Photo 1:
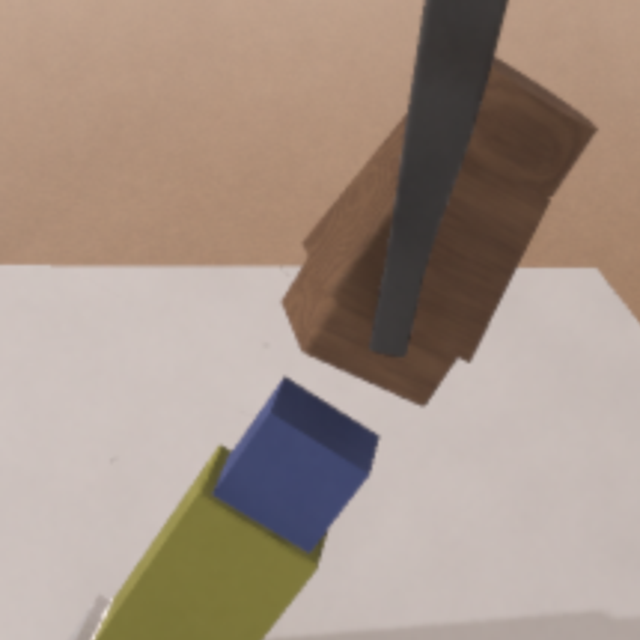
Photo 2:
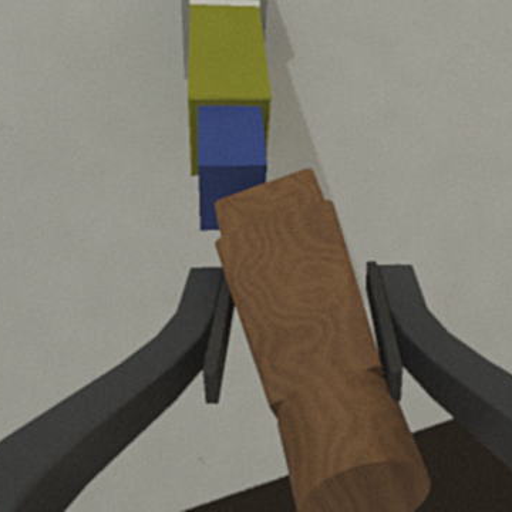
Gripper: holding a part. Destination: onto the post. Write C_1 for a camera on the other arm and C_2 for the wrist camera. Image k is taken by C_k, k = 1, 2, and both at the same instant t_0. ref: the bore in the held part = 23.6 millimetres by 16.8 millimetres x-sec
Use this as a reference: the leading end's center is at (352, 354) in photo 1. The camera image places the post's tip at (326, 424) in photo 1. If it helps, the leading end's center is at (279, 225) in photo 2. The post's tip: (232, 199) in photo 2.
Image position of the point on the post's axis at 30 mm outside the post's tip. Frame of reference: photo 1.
(409, 311)
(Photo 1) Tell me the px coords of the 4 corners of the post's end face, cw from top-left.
(284, 375), (379, 435), (370, 474), (269, 412)
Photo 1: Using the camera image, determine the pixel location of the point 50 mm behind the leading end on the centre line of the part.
(489, 141)
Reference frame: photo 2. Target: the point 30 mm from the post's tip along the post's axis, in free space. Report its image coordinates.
(237, 300)
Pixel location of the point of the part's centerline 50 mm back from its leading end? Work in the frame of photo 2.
(343, 428)
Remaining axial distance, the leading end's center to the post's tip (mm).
11.1 mm
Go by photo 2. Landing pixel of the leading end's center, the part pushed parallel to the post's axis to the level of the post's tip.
(275, 191)
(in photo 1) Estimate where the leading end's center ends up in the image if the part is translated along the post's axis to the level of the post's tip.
(323, 393)
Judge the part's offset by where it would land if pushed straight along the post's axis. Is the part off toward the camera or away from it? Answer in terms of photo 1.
away
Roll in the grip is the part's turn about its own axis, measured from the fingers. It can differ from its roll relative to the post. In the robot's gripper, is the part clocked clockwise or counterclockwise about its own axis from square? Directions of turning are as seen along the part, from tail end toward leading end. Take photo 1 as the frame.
Counterclockwise
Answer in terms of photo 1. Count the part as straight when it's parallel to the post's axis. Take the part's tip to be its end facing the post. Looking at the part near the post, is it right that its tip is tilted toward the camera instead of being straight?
Yes
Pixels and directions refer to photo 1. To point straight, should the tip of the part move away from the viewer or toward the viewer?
away
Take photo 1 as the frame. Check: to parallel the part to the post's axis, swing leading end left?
Yes
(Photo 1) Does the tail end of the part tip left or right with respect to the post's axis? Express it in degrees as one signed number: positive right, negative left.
-3
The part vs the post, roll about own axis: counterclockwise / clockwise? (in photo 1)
Counterclockwise
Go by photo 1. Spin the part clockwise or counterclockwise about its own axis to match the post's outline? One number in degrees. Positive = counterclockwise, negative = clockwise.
-19
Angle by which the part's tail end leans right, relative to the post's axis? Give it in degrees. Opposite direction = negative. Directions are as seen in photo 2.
8
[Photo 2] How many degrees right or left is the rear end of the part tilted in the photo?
8° right.
